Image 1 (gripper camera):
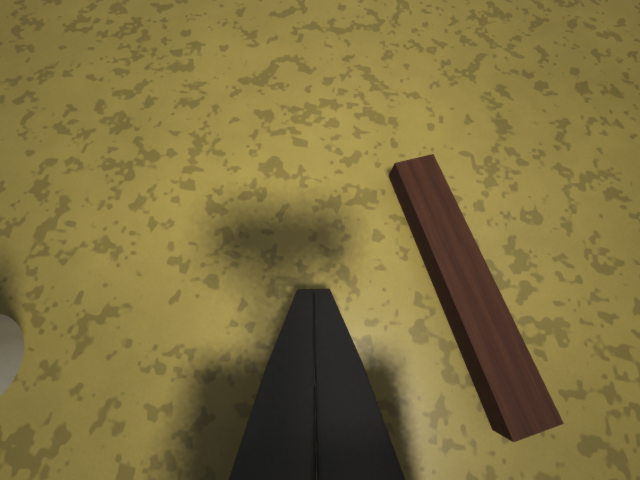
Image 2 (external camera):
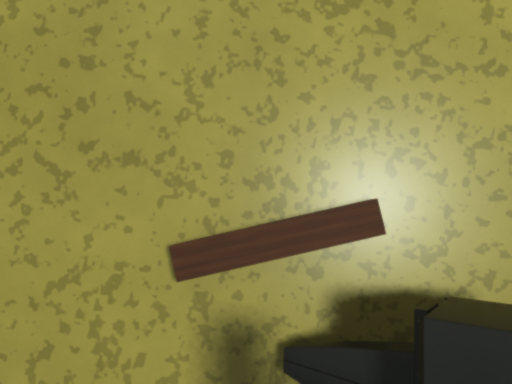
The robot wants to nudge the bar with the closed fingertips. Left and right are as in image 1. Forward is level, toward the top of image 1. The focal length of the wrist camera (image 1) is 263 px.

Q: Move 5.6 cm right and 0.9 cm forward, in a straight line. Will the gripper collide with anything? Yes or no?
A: Yes

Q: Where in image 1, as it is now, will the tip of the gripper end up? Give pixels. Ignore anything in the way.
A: [434, 274]

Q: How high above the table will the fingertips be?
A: 0.8 cm

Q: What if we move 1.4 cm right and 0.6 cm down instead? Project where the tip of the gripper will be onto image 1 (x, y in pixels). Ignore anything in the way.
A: [342, 296]

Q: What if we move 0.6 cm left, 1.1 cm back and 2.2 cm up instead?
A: [296, 316]

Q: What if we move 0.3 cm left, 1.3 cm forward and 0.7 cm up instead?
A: [306, 263]

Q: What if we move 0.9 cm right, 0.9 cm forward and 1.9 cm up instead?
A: [335, 266]

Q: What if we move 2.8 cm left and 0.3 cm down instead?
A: [253, 294]
